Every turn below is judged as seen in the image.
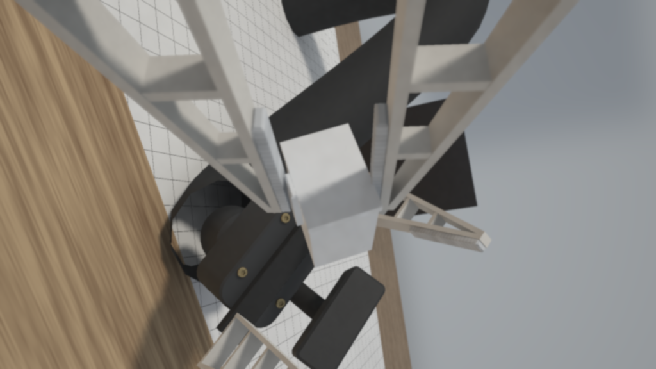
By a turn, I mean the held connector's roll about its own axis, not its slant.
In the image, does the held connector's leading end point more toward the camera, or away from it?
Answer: Away
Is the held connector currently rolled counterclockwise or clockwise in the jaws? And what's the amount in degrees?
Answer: 18 deg counterclockwise
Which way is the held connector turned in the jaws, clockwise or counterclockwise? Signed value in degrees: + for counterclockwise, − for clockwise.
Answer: +18
